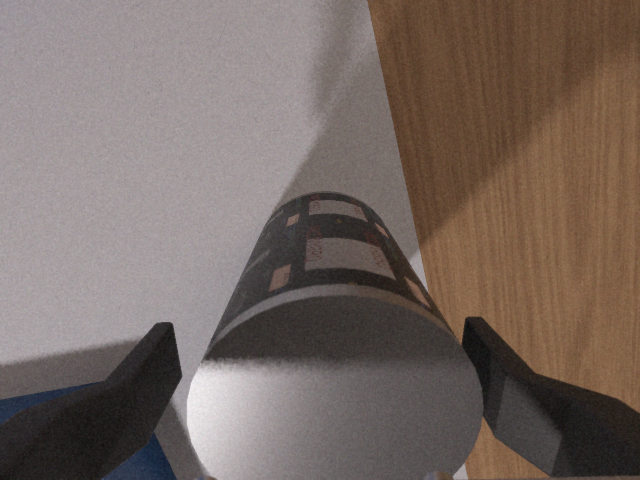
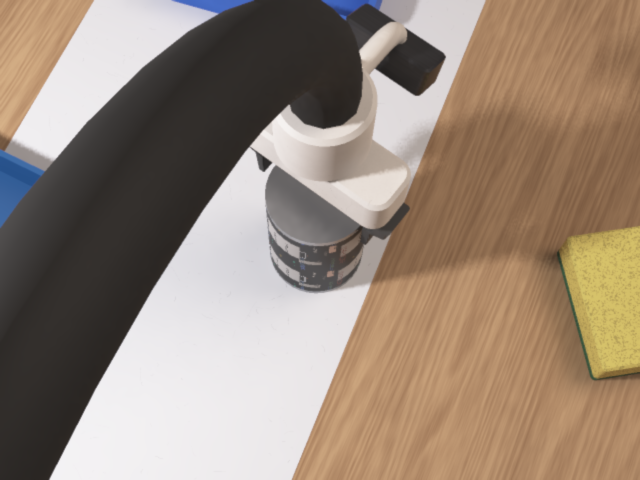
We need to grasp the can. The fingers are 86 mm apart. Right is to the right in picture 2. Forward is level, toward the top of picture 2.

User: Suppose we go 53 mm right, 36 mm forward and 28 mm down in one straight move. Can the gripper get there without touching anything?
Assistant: Yes.
